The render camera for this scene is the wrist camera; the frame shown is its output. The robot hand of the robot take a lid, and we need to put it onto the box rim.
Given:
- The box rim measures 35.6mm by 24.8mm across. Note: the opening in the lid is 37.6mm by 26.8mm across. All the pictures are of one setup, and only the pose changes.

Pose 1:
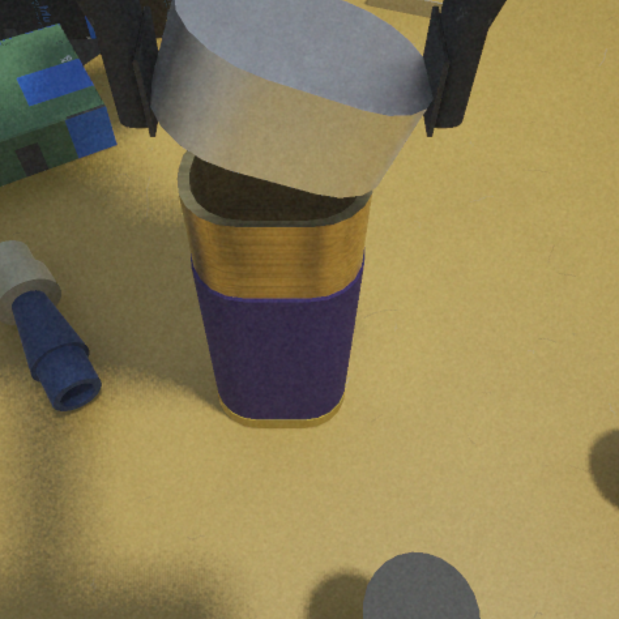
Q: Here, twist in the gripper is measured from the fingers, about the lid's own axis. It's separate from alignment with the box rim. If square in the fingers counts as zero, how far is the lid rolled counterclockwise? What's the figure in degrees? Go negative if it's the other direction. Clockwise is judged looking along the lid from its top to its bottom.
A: 1.2
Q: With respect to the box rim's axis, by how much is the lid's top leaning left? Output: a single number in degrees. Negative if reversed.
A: -21.1
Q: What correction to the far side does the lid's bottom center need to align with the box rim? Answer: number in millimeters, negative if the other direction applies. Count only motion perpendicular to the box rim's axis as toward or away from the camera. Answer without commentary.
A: 3.0
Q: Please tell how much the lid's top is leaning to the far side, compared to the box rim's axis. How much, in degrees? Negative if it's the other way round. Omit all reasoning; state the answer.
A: 5.6
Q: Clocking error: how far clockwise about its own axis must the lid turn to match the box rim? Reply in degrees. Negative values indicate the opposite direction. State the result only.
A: 0.0
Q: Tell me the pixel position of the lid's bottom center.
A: [273, 123]
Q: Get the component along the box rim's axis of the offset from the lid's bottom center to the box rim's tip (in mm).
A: 14.9 mm

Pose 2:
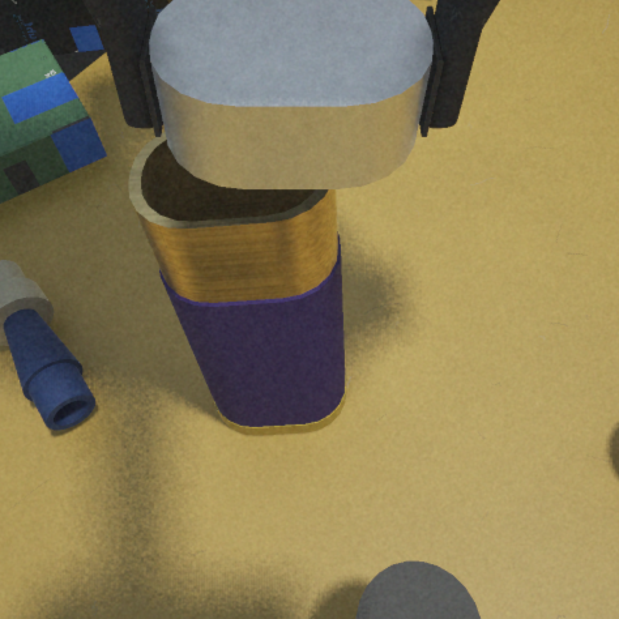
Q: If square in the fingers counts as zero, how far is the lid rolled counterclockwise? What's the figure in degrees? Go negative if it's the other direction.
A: 0.0
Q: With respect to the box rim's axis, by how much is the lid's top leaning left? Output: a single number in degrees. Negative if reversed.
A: -4.7
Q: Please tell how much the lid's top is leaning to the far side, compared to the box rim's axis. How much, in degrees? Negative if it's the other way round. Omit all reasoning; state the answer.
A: -0.7
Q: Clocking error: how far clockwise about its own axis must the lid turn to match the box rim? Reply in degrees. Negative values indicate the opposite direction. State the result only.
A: -1.7
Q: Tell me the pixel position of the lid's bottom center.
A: [291, 123]
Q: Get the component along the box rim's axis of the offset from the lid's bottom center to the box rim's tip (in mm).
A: 8.7 mm

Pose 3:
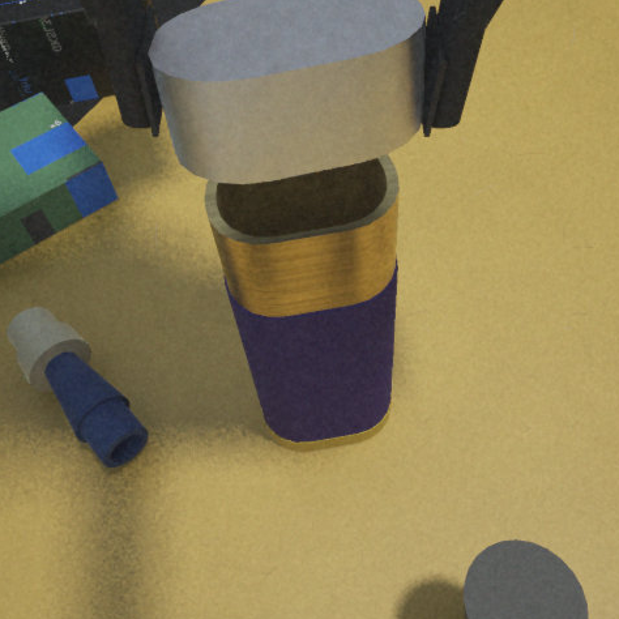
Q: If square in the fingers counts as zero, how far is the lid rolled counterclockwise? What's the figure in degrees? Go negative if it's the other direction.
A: 10.7
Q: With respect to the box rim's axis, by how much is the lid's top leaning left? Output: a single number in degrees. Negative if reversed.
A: 0.5
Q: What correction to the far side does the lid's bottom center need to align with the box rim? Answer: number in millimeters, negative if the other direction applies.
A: 2.8
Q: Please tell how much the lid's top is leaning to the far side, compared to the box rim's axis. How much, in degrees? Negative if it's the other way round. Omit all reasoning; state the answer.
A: 10.2
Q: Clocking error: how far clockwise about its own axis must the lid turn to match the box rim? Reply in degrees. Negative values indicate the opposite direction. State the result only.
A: 3.6
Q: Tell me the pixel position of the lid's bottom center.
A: [296, 124]
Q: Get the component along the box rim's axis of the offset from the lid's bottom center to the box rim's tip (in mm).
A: 16.8 mm

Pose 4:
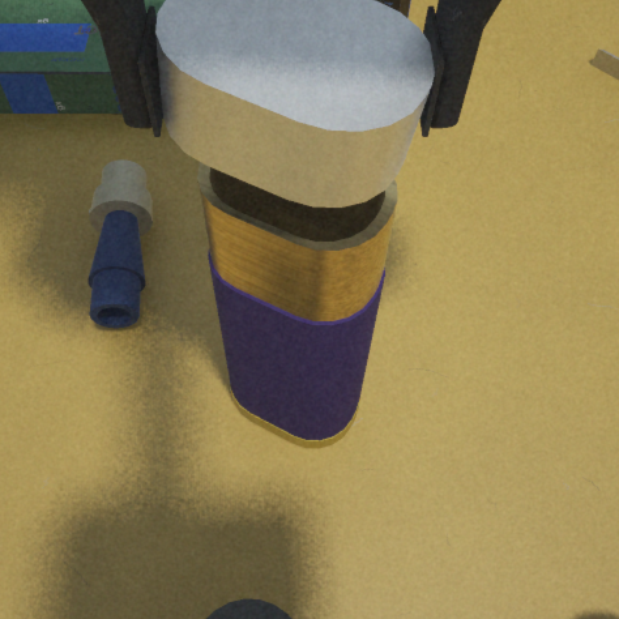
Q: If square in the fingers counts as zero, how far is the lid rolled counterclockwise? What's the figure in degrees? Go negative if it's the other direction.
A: -24.6
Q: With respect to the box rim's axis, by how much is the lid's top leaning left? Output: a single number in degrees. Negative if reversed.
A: -5.7
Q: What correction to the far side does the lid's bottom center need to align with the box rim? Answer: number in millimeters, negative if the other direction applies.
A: -1.2
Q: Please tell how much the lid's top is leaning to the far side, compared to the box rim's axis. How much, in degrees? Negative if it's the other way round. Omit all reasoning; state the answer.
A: -2.3
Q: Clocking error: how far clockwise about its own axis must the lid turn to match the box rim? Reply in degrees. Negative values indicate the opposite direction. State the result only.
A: 4.1
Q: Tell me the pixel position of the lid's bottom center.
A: [286, 122]
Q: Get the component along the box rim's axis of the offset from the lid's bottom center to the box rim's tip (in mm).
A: 12.3 mm

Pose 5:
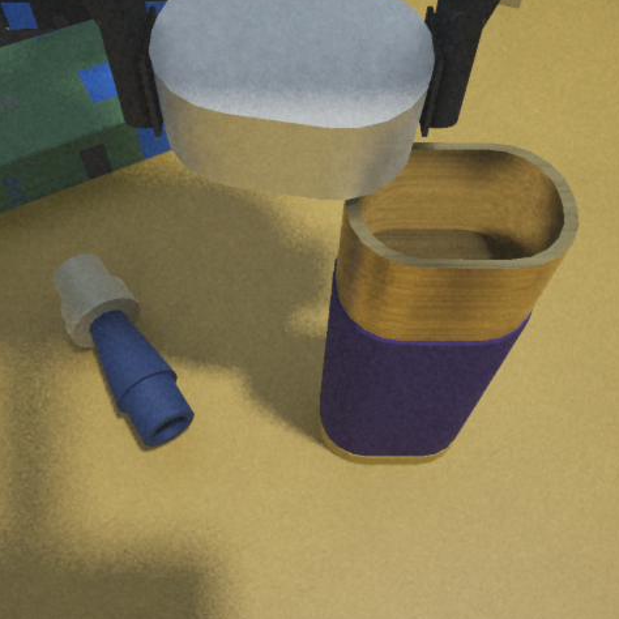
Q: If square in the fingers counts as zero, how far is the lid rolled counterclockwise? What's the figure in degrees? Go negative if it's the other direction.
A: -9.4
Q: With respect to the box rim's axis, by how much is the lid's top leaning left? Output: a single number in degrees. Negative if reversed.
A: -1.7
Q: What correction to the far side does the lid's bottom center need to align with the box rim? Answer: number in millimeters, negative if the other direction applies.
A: -8.7
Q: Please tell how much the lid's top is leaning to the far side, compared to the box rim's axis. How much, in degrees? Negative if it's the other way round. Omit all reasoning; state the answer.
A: -3.8
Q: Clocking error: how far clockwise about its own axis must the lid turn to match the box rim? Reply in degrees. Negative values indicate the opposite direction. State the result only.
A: -9.4
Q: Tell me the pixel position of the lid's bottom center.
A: [290, 122]
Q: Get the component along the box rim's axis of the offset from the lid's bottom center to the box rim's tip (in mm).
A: 3.1 mm

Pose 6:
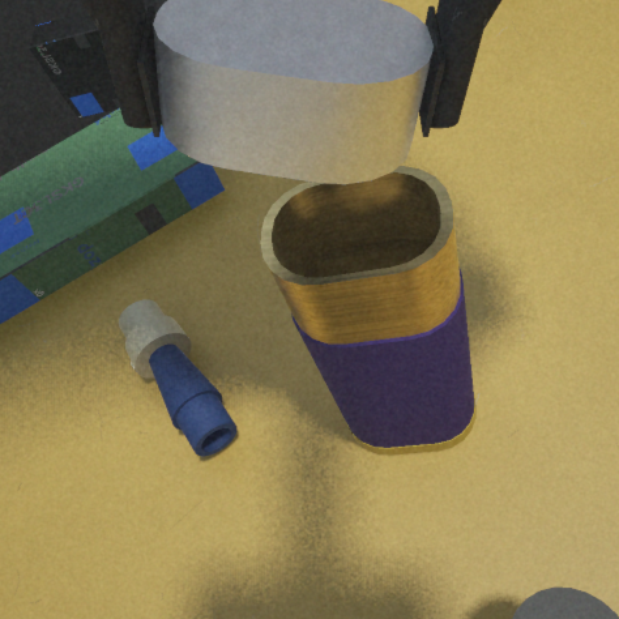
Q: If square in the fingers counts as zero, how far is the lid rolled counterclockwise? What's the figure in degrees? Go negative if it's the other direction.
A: -9.3
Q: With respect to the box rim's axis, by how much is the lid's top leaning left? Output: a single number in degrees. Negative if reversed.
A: -20.4
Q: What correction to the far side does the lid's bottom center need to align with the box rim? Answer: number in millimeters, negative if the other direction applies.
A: -4.8
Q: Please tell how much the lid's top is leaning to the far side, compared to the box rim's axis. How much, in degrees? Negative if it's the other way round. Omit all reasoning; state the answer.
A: 7.3
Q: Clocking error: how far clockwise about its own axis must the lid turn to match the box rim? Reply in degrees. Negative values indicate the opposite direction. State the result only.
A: -8.2
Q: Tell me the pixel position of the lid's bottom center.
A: [287, 124]
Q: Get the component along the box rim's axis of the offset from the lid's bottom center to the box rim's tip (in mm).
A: 23.2 mm

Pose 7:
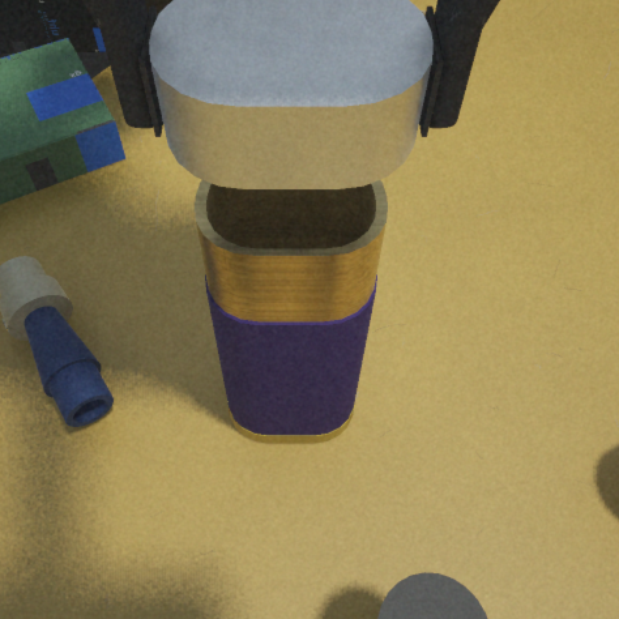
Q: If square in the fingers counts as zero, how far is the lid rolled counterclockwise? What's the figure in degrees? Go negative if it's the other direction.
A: 0.0
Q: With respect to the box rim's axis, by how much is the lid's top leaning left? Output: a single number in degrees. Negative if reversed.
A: 0.0
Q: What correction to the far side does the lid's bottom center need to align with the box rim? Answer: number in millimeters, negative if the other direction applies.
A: 0.0
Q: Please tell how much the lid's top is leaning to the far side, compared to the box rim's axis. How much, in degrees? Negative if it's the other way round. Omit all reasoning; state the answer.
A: 0.0
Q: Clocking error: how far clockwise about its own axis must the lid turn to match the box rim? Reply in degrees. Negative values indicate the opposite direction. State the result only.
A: 0.0
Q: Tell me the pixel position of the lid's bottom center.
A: [291, 123]
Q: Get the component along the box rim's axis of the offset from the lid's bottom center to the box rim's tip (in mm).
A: 19.2 mm

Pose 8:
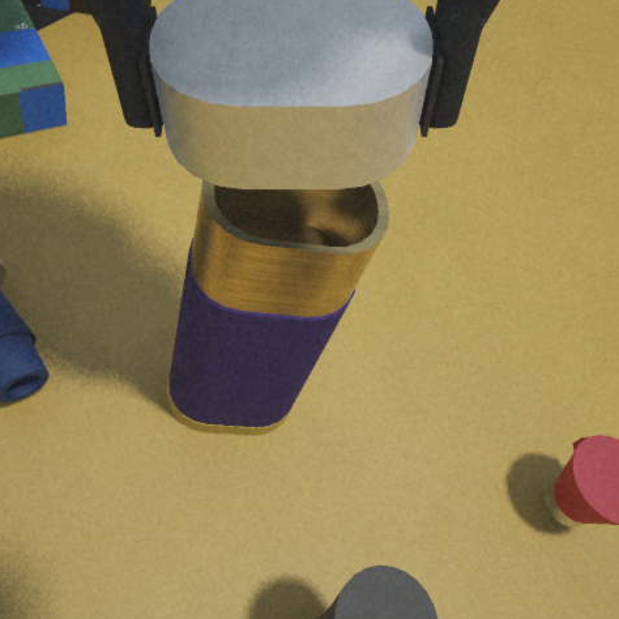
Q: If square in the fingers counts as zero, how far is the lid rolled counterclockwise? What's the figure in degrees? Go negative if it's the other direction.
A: 0.0
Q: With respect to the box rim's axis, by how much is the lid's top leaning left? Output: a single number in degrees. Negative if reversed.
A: 12.1
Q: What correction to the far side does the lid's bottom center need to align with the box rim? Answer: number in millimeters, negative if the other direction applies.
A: 2.5
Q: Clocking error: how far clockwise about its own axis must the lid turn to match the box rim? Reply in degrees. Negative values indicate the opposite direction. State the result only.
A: -1.0
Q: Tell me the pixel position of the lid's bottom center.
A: [291, 123]
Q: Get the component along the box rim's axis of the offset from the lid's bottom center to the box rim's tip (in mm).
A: 18.7 mm
